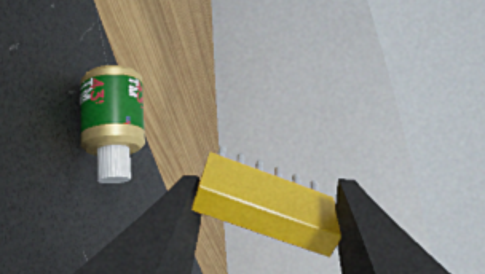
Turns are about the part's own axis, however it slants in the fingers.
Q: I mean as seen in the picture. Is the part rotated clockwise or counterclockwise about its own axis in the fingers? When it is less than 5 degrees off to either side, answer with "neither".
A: clockwise
